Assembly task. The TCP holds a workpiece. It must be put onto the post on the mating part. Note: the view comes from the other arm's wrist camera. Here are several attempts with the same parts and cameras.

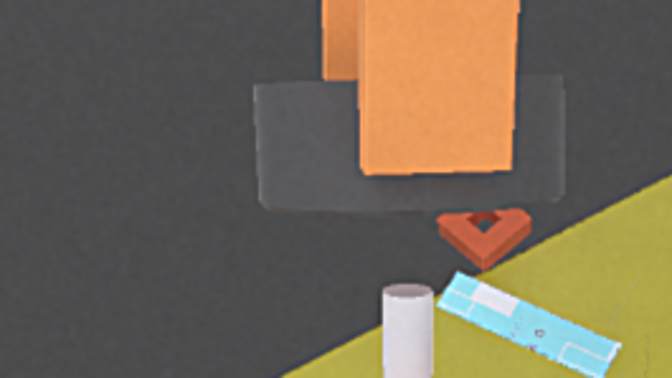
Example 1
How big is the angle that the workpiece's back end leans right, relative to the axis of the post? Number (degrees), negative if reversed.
-1
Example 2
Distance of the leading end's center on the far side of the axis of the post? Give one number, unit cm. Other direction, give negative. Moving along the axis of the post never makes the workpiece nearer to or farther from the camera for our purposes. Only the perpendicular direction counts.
0.35
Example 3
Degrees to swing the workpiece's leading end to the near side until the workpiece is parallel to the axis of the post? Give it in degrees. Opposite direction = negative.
-7
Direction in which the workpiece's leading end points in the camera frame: [0.03, 0.99, 0.16]

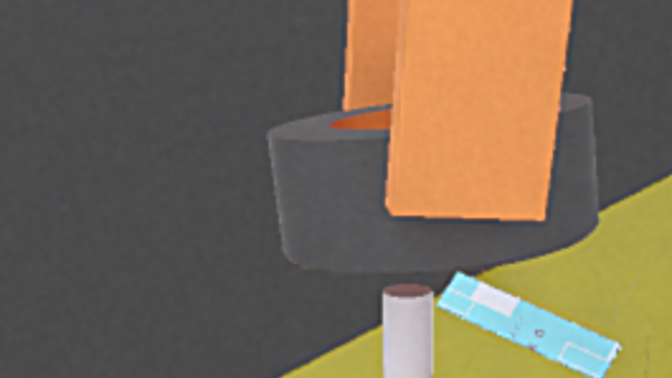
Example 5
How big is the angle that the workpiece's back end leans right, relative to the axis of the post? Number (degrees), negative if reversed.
-6
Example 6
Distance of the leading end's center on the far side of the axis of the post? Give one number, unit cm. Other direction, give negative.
-0.41
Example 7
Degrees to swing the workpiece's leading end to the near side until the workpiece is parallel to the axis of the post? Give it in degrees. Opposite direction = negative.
-1
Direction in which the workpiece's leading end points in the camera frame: [0.10, 0.96, 0.24]

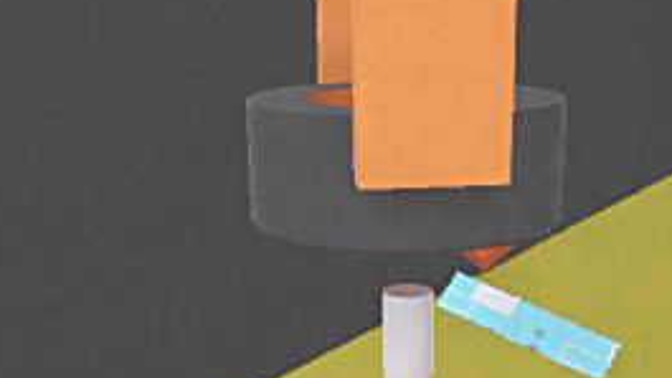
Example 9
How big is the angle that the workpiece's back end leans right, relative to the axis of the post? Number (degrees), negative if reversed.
0
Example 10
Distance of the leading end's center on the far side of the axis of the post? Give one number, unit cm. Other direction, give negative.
0.00
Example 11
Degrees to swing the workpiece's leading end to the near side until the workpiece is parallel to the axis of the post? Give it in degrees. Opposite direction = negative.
0
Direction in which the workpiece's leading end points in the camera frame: [0.00, 0.96, 0.27]

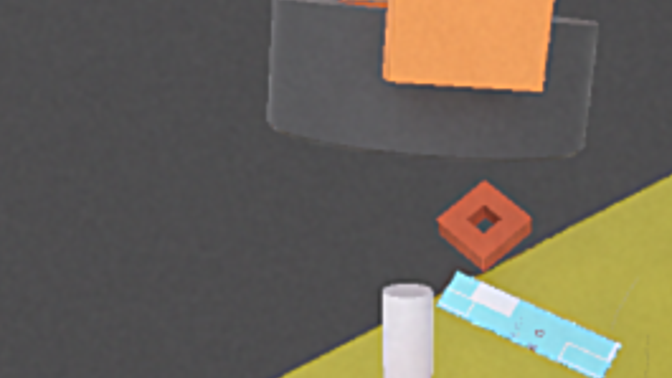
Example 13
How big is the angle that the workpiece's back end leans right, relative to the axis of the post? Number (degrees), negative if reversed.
5
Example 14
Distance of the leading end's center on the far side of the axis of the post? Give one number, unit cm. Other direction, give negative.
-0.02
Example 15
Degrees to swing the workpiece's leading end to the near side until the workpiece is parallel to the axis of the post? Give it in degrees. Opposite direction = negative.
0
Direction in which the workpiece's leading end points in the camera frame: [-0.08, 0.96, 0.26]

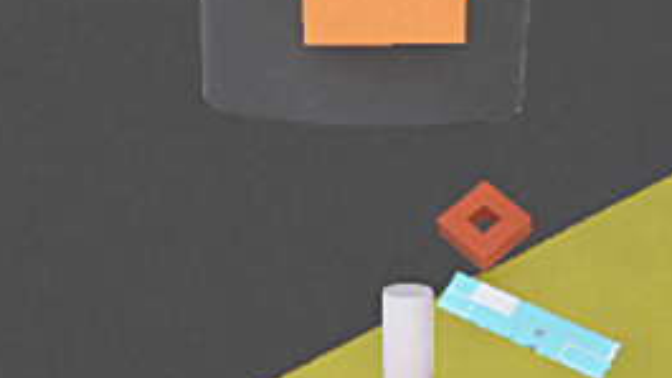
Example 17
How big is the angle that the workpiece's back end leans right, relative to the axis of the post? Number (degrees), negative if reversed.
2
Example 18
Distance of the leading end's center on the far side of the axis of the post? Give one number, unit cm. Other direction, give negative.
0.03
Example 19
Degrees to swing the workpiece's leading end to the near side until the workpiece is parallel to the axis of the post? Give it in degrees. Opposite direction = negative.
2
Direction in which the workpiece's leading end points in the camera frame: [-0.04, 0.95, 0.31]

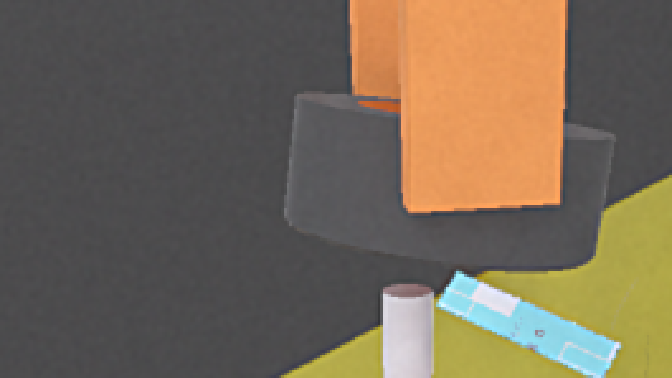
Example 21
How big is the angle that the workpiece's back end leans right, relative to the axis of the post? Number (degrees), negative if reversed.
7
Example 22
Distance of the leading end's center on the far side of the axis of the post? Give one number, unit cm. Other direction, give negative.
-0.25
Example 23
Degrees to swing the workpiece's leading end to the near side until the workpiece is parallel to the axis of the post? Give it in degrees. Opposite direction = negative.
-3
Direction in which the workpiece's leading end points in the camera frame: [-0.12, 0.97, 0.21]
